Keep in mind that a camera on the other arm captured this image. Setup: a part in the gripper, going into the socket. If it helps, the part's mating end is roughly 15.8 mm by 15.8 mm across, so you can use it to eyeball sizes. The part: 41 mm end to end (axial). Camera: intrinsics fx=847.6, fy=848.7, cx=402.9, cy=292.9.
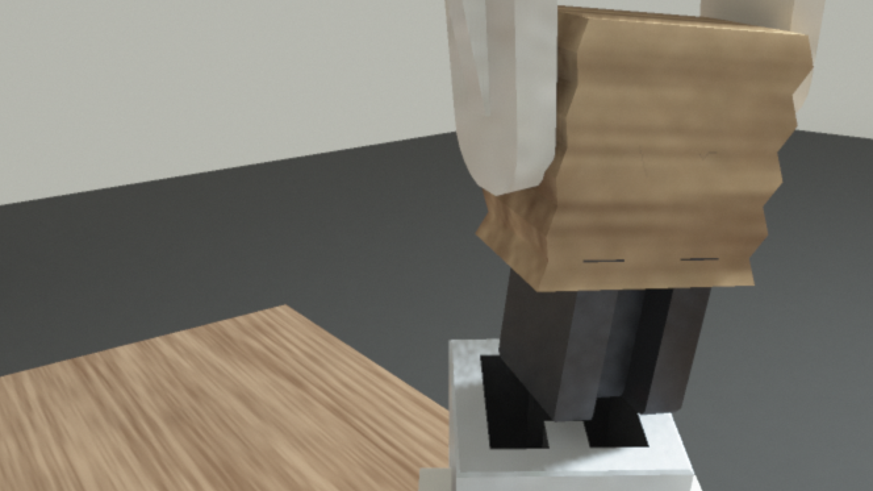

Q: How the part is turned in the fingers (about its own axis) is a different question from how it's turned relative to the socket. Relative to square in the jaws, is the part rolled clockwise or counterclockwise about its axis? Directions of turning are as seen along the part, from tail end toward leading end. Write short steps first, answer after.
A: Across its leading end, its midline runs from (526, 388) to (639, 380)
Square in the fingers, that would run from (530, 392) to (635, 376)
So it's rolled about 7° clockwise
Answer: Clockwise

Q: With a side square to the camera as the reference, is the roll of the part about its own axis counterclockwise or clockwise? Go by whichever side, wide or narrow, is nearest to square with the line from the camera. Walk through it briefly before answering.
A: Across its leading end, its midline runs from (526, 388) to (639, 380)
Square to the camera, that would run from (521, 370) to (649, 398)
So it's rolled about 33° counterclockwise
Answer: Counterclockwise

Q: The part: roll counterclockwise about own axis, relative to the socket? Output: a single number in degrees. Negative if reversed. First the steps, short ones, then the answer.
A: Across its leading end, its midline runs from (526, 388) to (639, 380)
Matched to the socket, that would run from (521, 378) to (647, 389)
So it's rolled about 17° counterclockwise
Answer: +17

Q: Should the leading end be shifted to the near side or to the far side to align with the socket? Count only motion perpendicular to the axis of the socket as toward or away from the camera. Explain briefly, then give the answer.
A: Leading end at (584, 384), socket at (558, 397)
Gap along the axis ≈ 3.0 mm
Pushed straight in, it lands at (582, 403)
Its miss has a component of 3.2 px to the near side
Scale that way ≈ 5.24 px/mm
Offset = 3.2 / 5.24 = 0.6 mm
Answer: Far side

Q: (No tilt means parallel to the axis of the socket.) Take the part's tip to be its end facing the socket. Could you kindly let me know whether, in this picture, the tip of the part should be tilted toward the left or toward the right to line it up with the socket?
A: The tip should be tilted toward the right.

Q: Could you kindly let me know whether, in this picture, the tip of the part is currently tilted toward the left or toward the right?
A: The tip is tilted toward the left.

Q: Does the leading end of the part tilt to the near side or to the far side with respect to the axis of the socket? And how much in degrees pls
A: Near side, 11°

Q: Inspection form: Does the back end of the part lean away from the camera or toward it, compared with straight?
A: The back end leans 11° away from the camera.

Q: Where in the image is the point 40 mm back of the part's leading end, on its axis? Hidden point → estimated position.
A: (653, 33)

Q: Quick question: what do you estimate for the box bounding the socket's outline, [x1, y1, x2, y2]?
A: [480, 352, 646, 449]

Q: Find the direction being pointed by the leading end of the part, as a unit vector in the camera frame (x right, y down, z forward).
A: [-0.09, 0.92, 0.38]

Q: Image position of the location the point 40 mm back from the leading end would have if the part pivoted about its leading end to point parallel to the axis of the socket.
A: (619, 45)
